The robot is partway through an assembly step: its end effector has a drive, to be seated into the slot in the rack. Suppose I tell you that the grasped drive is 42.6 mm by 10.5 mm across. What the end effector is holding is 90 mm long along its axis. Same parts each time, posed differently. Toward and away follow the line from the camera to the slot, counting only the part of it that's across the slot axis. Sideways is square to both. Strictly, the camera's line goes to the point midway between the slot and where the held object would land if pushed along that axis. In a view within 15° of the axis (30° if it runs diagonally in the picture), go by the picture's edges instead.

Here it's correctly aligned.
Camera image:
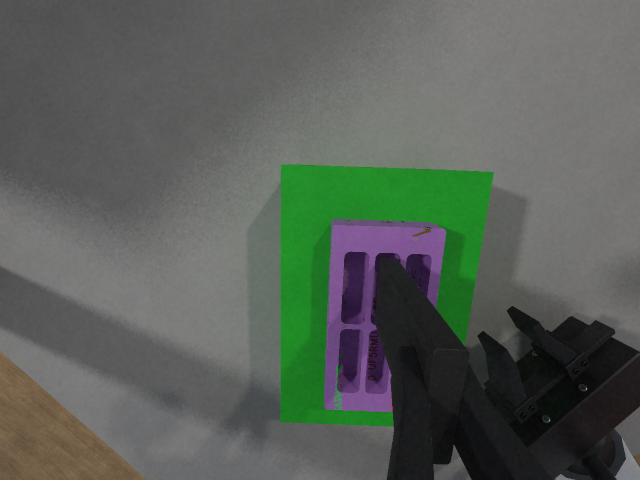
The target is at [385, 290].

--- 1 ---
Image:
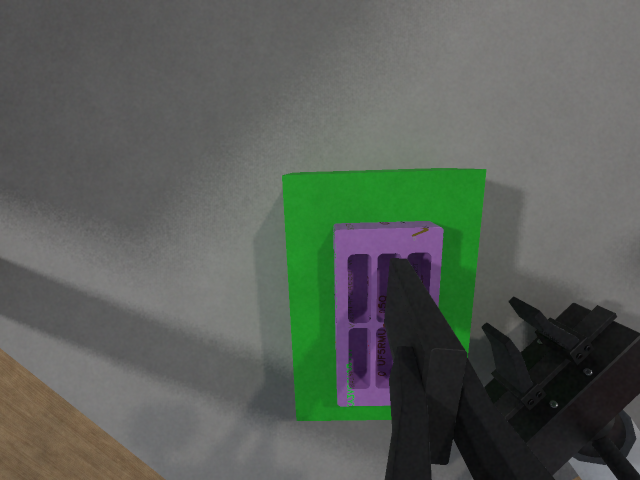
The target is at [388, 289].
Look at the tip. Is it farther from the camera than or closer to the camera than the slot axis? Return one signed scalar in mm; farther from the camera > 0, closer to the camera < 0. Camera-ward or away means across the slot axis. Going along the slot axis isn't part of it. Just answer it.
-1.3

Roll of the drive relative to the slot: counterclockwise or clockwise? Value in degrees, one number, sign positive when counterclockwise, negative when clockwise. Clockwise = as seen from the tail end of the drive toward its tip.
-4

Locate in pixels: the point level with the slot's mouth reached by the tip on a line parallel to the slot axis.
[391, 285]

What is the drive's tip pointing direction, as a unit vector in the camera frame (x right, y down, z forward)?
[0.09, -0.24, 0.97]

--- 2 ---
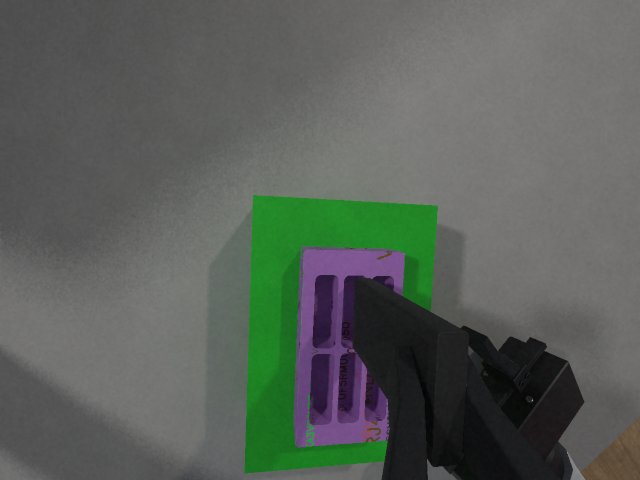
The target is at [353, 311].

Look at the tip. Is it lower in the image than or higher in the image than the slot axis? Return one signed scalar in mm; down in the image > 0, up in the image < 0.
-2.7

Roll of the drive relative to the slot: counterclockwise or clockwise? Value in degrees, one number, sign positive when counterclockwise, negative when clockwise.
1

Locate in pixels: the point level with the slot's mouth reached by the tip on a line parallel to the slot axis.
[356, 307]

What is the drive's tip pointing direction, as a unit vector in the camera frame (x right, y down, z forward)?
[-0.17, -0.06, 0.98]

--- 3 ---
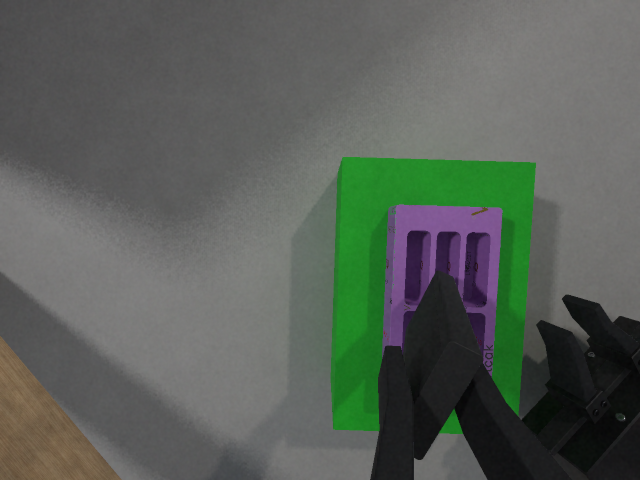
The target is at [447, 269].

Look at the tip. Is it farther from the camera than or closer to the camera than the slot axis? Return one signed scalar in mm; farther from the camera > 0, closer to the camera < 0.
-3.7

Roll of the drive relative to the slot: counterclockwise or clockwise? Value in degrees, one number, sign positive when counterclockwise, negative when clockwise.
-21

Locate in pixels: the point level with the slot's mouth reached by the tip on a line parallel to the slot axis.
[422, 299]

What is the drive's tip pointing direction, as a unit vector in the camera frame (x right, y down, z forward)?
[0.32, -0.14, 0.94]

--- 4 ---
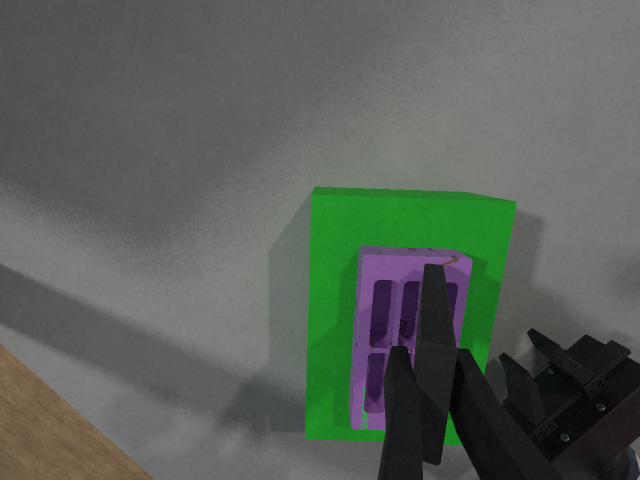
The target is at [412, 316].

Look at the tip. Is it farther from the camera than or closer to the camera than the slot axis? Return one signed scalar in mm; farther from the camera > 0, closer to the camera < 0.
-9.4

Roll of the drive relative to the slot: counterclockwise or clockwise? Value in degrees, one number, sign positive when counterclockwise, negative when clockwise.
0

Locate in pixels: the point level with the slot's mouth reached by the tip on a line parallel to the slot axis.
[424, 292]

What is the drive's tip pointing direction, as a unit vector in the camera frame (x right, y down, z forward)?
[0.33, -0.19, 0.92]

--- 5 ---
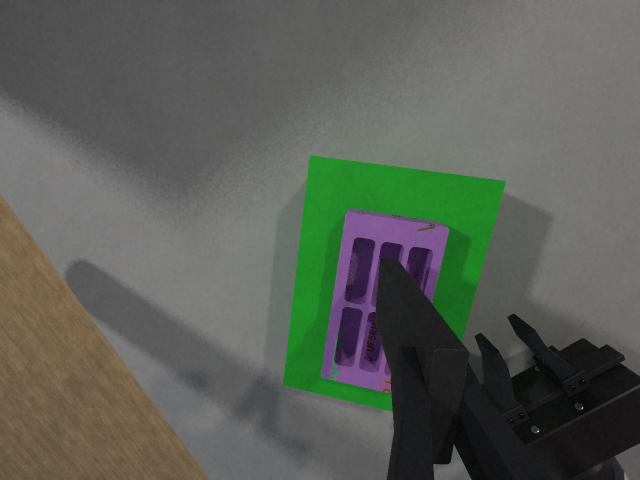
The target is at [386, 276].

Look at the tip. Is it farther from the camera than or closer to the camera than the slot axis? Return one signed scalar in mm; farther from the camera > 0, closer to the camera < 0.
1.2

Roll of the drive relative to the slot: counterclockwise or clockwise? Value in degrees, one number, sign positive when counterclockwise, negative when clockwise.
6

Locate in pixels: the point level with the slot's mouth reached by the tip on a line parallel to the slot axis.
[384, 278]

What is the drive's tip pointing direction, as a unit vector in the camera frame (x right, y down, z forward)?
[0.01, -0.24, 0.97]

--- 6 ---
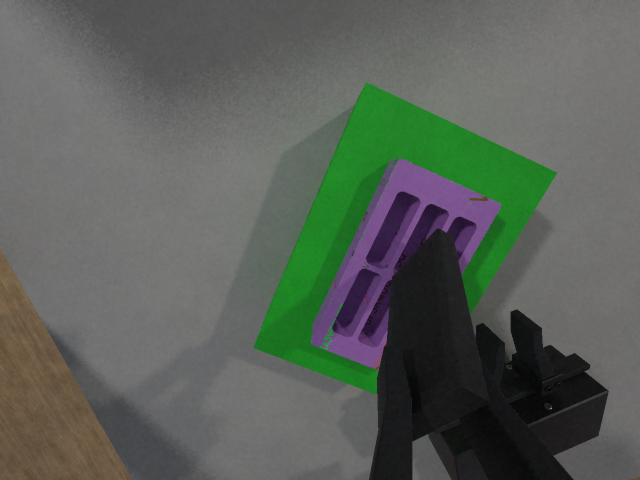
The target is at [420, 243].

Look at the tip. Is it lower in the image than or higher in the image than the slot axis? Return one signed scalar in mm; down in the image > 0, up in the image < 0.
6.3

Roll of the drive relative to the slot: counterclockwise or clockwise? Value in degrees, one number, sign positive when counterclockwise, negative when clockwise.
-6

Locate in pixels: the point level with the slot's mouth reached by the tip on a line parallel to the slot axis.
[415, 253]

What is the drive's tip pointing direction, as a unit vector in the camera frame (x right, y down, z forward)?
[0.24, -0.53, 0.81]

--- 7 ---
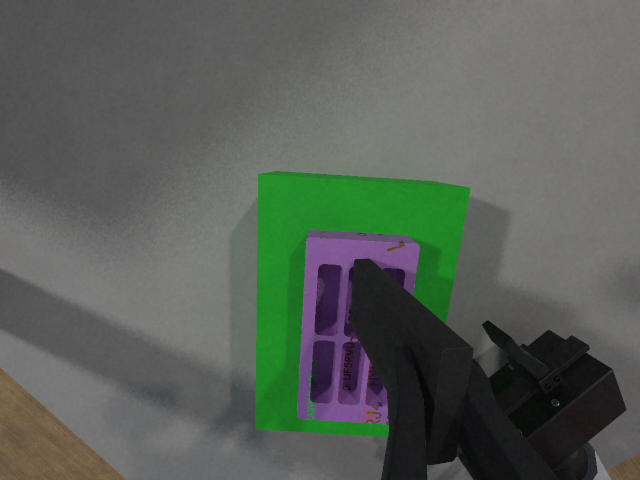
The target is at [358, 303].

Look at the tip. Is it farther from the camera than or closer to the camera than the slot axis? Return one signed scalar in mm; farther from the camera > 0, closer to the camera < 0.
-7.0

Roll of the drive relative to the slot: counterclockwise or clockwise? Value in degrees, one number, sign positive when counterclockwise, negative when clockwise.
2

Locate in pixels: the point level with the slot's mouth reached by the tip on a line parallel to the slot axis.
[360, 291]

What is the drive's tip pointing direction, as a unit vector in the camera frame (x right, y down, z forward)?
[-0.18, -0.23, 0.95]
